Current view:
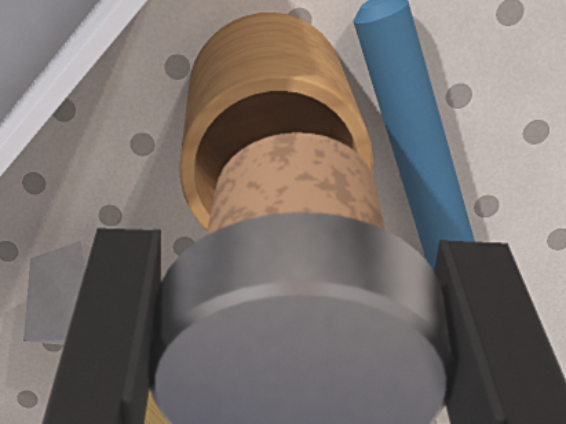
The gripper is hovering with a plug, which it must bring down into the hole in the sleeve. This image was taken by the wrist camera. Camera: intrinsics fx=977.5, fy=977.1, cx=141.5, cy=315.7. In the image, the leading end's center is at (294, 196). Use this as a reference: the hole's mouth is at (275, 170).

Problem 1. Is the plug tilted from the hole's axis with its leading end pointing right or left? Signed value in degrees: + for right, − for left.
5
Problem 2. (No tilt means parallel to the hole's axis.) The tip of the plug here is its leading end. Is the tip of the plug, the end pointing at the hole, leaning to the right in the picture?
Yes
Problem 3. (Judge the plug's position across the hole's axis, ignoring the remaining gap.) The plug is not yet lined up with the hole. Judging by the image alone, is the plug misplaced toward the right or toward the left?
Toward the right
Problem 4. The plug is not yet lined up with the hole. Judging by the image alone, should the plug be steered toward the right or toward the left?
Toward the left
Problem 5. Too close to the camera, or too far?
Too close.
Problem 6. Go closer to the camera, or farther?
Farther.
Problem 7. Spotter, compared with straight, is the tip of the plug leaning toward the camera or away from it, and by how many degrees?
Toward the camera, 19°
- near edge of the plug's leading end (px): (283, 134)
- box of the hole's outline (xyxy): [194, 91, 357, 244]
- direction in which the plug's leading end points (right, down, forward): [0.09, -0.75, 0.66]
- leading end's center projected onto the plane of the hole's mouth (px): (287, 153)
